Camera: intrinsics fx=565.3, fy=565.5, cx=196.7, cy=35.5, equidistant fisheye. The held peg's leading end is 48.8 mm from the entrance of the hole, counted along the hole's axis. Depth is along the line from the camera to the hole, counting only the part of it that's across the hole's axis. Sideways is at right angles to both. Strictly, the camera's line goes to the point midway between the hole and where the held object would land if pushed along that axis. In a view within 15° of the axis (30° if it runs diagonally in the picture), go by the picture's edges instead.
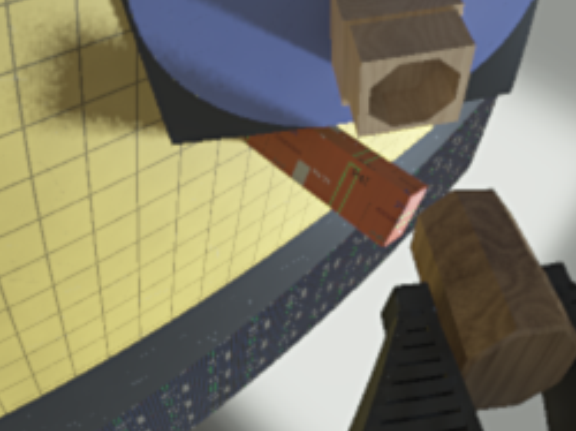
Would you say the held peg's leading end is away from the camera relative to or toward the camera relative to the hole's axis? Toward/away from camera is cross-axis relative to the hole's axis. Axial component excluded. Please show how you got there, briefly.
Tip at (460, 228), hole at (414, 94)
Gap along the axis ≈ 48.8 mm
Pushed straight in, it lands at (412, 86)
Its miss has a component of 8.8 px toward the camera
Scale that way ≈ 2.02 px/mm
Offset = 8.8 / 2.02 = 4.4 mm
Answer: toward
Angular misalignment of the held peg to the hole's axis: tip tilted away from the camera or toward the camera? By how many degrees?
away, 23°
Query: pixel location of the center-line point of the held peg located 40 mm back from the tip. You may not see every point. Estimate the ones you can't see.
(509, 348)
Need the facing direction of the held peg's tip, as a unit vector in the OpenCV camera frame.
[0.11, -0.33, 0.94]
